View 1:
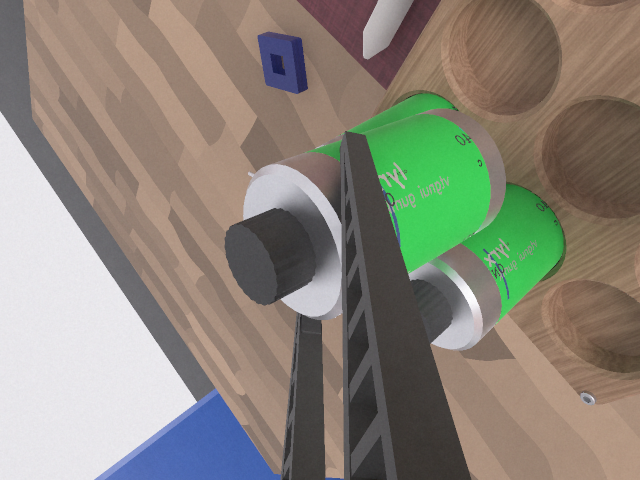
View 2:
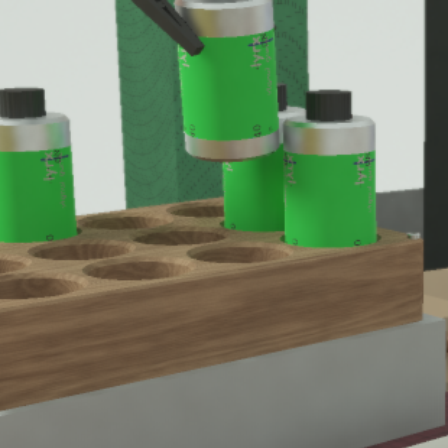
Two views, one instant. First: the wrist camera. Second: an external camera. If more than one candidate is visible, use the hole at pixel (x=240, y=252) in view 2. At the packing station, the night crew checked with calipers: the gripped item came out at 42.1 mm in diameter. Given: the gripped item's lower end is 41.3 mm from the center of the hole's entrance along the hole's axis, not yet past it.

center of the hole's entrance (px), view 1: [496, 58]
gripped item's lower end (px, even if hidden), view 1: [450, 172]
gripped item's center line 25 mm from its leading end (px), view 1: [400, 195]
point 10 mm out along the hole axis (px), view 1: [480, 67]
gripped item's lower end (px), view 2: [233, 150]
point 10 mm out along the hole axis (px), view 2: [239, 229]
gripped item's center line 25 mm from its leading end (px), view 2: [229, 95]
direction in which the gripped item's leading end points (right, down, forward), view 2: [0.02, 0.92, 0.40]
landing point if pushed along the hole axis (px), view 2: [236, 241]
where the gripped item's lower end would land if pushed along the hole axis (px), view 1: [517, 125]
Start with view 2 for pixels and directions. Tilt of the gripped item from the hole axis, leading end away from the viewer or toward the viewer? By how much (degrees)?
away, 8 degrees
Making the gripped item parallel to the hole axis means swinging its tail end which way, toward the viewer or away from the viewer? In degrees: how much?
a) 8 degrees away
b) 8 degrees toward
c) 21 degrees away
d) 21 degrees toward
a
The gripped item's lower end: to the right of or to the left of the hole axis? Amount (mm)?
left, 1.5 mm
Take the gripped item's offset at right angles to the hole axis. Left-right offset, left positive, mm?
1.5 mm
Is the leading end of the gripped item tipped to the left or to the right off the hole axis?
right
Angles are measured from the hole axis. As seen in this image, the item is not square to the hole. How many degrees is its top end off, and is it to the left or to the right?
2 degrees, to the left
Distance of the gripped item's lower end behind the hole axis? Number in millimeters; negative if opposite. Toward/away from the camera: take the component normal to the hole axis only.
25.2
